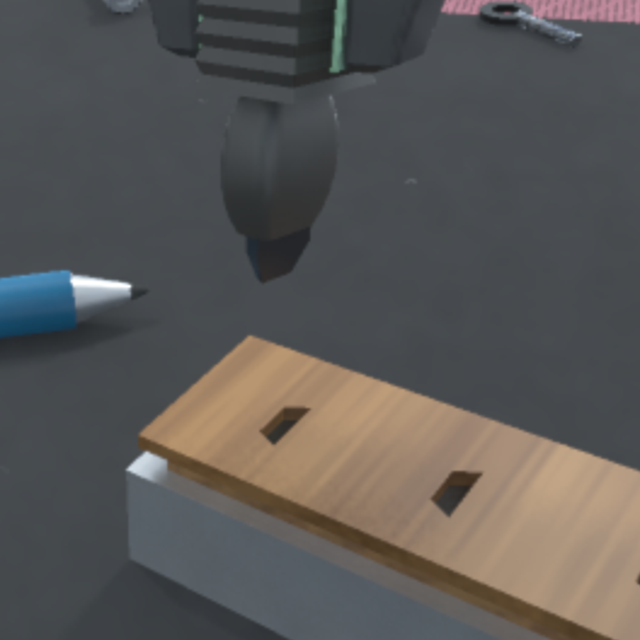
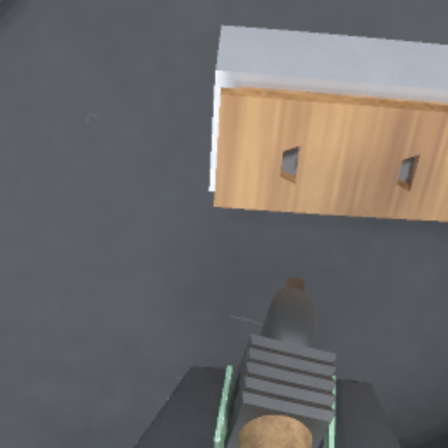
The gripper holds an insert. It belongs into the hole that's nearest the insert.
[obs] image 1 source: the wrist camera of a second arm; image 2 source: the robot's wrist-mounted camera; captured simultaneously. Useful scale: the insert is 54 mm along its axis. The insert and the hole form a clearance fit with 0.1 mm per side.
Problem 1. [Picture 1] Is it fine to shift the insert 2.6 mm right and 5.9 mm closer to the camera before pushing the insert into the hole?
No. That move goes the wrong way. Swing the insert's back end 11.1 degrees closer to the camera, pivoting on its tip. Twist it 9.0 degrees counterclockwise, as seen from its back end. Shift the insert 2.6 mm right and 5.9 mm farther from the camera. Then push it straight in.
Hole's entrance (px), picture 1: [282, 422]
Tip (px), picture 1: [271, 276]
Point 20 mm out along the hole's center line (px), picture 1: [291, 303]
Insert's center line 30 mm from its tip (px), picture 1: [288, 22]
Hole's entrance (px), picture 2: [289, 164]
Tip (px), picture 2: [289, 286]
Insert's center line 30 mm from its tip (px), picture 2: [278, 407]
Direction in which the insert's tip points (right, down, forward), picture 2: [0.08, -0.45, 0.89]
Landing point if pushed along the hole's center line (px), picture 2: [288, 187]
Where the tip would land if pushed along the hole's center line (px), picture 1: [261, 447]
